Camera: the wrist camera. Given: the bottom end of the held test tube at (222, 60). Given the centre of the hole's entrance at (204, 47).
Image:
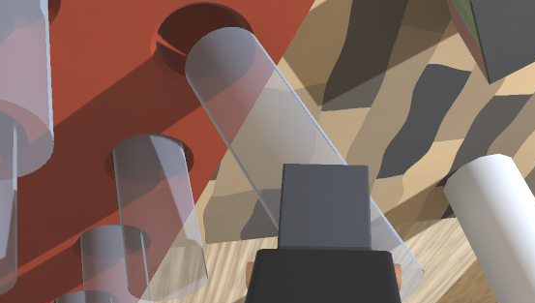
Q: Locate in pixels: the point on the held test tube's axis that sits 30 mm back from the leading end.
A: (269, 131)

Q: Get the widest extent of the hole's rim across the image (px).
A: 92 px

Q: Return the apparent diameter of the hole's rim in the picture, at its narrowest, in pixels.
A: 74 px

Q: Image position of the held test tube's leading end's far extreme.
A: (228, 86)

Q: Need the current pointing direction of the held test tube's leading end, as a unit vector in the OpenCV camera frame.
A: [-0.51, -0.76, 0.41]

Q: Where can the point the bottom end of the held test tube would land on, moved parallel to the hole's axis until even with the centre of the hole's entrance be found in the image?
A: (220, 54)

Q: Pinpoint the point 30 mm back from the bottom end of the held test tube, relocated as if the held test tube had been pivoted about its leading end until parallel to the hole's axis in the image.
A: (243, 137)

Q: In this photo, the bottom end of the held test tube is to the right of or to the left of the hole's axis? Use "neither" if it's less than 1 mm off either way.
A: right

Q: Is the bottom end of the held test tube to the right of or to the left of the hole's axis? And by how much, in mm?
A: right, 4.1 mm

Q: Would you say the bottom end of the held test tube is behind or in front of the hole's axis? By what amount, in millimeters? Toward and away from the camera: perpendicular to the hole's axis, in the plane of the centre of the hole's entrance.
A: behind, 3.5 mm

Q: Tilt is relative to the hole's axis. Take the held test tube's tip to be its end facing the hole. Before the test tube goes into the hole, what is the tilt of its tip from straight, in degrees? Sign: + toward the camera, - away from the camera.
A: +2°

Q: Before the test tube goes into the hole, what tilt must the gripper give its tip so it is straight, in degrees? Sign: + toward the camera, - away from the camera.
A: -2°

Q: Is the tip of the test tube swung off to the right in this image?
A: No.

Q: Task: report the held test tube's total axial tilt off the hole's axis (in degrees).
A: 14°
